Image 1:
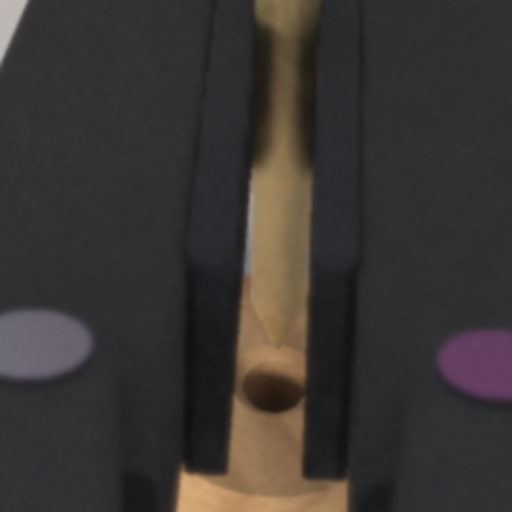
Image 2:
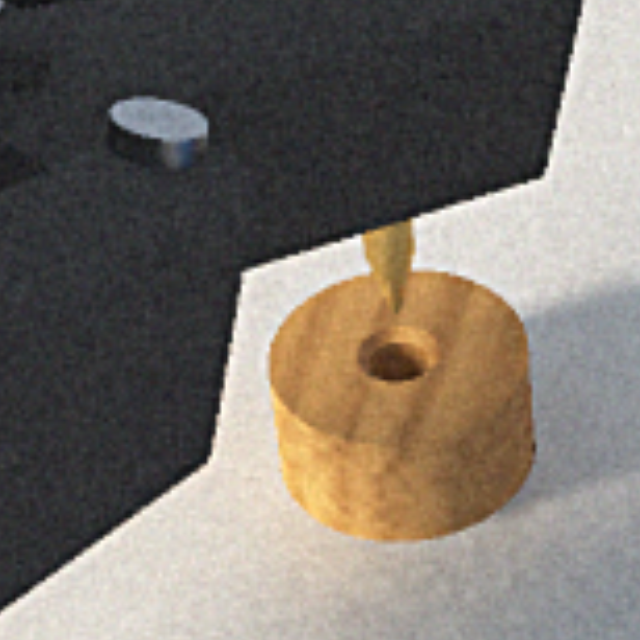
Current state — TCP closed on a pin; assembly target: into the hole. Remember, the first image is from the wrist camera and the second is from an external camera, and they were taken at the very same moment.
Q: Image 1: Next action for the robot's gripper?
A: It's lined up and straight, so guide it straight in.
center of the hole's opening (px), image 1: [274, 380]
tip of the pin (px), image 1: [276, 345]
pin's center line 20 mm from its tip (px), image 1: [283, 139]
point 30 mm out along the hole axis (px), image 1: [287, 65]
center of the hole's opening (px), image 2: [398, 354]
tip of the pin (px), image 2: [395, 311]
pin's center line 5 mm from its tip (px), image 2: [389, 252]
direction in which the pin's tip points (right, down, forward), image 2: [0.05, 0.75, 0.66]
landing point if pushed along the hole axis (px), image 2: [400, 353]
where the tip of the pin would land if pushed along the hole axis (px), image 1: [275, 378]
